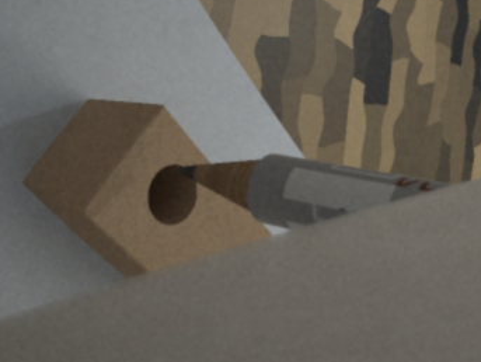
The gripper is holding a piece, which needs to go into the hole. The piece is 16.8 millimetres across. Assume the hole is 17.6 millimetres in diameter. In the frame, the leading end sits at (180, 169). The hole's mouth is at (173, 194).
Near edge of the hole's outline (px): (148, 188)
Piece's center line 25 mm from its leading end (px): (246, 183)
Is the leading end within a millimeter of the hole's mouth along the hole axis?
No
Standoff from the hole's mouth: 10.8 mm
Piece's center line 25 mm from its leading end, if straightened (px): (233, 182)
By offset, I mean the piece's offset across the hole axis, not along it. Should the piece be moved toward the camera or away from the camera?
away from the camera
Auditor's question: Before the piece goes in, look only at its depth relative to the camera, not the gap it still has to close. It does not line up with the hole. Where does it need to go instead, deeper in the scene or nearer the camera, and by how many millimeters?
Deeper in the scene, 6.5 mm
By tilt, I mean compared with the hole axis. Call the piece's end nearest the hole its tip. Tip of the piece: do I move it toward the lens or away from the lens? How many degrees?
Away from the lens, 10°
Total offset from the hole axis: 9.8 mm
